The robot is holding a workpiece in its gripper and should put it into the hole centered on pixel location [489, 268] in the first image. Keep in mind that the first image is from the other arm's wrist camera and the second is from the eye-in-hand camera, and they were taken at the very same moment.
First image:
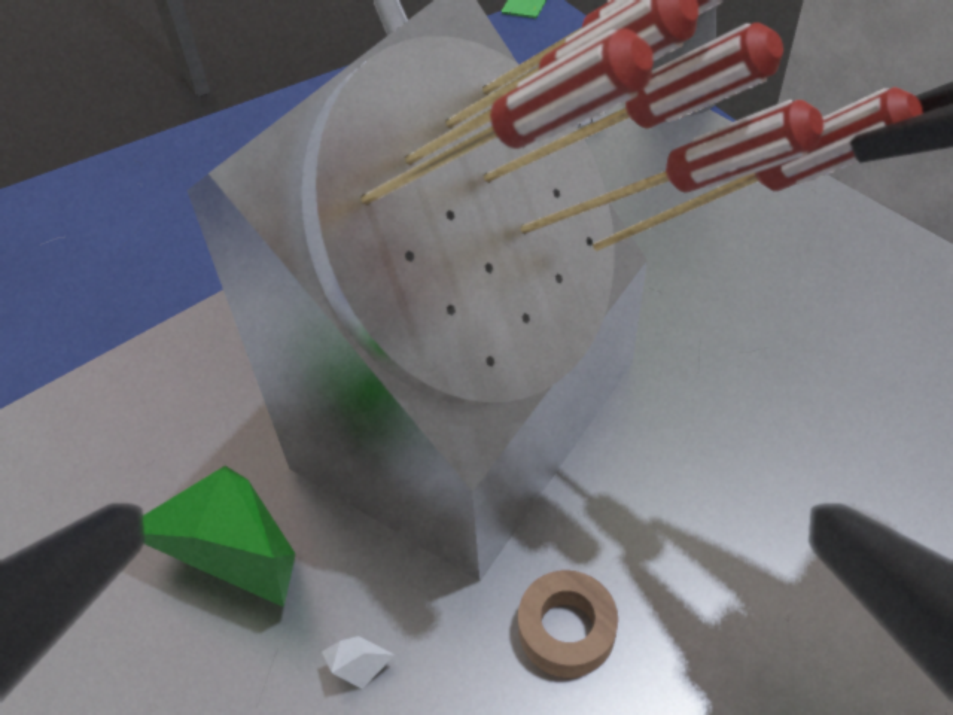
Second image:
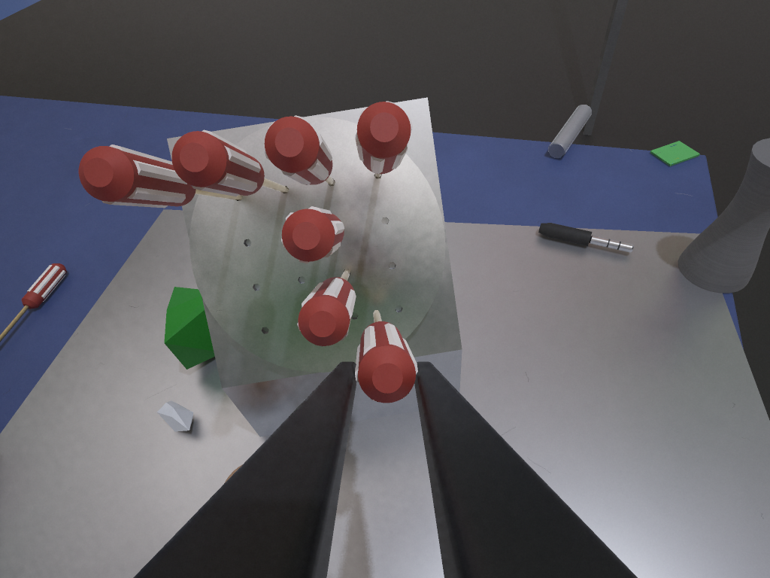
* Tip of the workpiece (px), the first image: (595, 247)
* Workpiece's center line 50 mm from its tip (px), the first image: (713, 195)
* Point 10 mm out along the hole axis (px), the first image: (509, 261)
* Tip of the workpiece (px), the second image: (376, 313)
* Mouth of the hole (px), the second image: (301, 280)
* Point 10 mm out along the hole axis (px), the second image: (298, 282)
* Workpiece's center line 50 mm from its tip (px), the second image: (379, 331)
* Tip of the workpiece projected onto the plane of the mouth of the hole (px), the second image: (376, 308)
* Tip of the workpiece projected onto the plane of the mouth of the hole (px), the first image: (571, 254)
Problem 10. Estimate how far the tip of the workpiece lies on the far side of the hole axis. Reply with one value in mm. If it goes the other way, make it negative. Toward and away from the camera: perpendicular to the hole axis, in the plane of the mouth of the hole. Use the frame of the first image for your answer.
37.0
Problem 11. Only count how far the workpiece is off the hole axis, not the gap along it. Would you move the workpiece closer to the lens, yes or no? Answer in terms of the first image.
Yes
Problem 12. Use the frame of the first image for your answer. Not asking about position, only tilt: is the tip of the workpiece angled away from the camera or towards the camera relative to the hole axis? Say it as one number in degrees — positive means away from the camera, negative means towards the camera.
1
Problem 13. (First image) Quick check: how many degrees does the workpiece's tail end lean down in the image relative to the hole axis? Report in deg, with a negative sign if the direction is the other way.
-5
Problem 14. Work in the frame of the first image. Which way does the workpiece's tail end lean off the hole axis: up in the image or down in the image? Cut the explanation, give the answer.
Up
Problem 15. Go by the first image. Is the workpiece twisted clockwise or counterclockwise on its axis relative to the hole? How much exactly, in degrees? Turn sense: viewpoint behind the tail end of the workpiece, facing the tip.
Hard to tell from this view: probably between 38° clockwise and 2° clockwise. A closer look or another angle would help.
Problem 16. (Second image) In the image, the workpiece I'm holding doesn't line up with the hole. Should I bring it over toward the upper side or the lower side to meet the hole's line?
upper
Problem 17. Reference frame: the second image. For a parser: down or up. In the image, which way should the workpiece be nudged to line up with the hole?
up
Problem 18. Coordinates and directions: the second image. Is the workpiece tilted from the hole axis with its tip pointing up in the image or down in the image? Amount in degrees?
Down, 5°
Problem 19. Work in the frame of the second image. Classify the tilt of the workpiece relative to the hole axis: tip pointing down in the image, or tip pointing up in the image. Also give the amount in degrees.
Down, 5°
